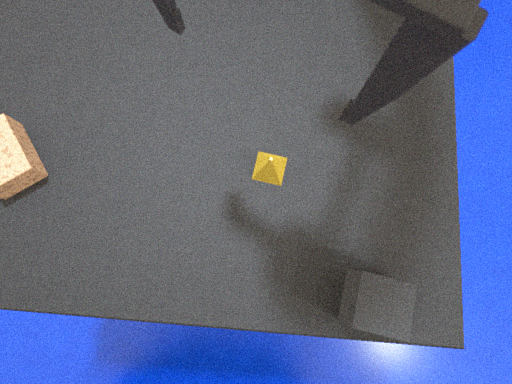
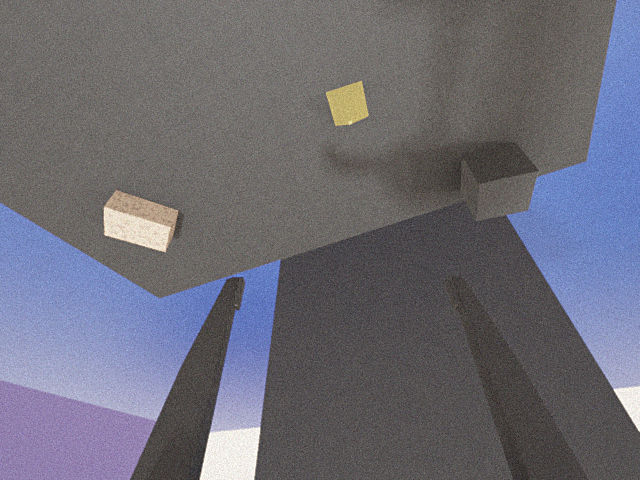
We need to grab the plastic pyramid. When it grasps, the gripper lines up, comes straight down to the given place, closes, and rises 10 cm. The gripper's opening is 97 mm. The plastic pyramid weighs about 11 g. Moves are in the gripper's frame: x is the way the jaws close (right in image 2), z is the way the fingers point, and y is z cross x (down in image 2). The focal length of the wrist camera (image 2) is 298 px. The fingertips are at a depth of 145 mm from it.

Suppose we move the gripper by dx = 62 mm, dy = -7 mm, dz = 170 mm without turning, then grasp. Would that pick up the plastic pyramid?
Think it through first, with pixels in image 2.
Open fingertips: (351, 110) and (465, 109)
Their height above the table: 16 mm
Way in: a finger hits the plastic pyramid at (350, 123).
Answer: No.

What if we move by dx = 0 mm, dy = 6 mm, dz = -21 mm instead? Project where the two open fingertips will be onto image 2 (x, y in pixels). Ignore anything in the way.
(239, 325) and (454, 325)

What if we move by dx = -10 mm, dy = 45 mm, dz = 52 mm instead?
(256, 256) and (391, 255)

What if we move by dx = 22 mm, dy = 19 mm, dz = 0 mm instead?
(292, 300) and (475, 299)

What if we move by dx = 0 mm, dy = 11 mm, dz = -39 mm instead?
(233, 370) and (463, 370)

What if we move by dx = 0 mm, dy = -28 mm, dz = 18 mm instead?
(239, 212) and (452, 210)

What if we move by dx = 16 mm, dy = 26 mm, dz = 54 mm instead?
(289, 235) and (434, 235)

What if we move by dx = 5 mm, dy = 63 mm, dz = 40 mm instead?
(278, 284) and (411, 284)

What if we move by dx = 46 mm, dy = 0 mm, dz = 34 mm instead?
(337, 228) and (511, 227)
